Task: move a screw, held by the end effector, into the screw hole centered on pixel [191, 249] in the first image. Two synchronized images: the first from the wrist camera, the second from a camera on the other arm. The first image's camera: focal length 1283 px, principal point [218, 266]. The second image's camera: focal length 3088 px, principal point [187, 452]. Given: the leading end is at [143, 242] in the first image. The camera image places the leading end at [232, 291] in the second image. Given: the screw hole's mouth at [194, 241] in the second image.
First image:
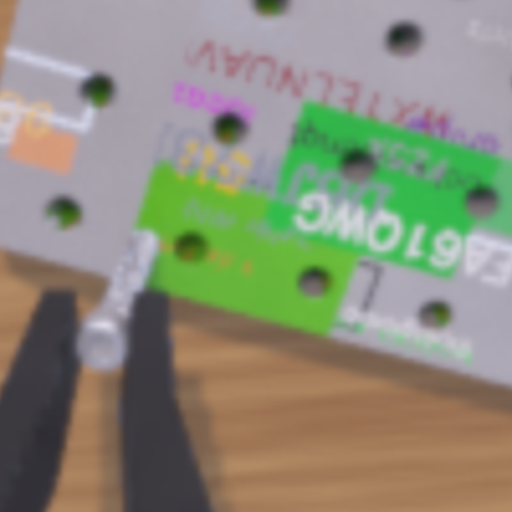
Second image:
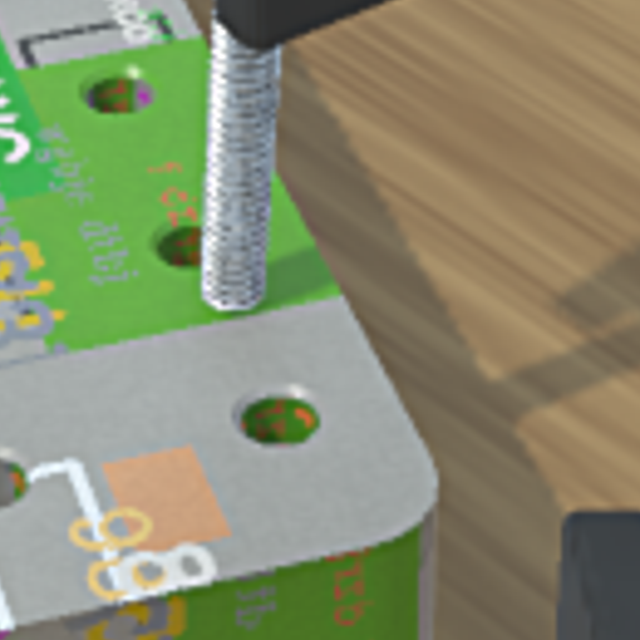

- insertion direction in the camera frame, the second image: [0.03, 0.75, 0.66]
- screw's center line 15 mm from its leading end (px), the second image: [241, 139]
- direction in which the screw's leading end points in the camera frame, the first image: [0.11, -0.41, 0.90]

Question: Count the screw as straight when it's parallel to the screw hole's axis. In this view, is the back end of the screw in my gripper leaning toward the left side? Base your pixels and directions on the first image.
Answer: Yes
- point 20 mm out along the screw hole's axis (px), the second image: [186, 23]
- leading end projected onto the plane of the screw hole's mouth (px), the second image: [232, 300]
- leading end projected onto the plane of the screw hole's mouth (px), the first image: [144, 240]
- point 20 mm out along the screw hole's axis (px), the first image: [188, 302]
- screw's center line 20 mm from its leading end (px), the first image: [122, 295]
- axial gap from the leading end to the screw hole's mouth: 0.9 mm

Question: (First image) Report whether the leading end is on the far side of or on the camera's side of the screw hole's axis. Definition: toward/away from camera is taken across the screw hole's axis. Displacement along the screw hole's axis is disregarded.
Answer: camera's side

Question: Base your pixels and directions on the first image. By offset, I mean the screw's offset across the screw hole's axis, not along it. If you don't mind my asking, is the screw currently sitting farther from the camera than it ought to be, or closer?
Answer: closer
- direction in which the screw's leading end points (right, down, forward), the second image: [-0.03, 0.69, 0.72]
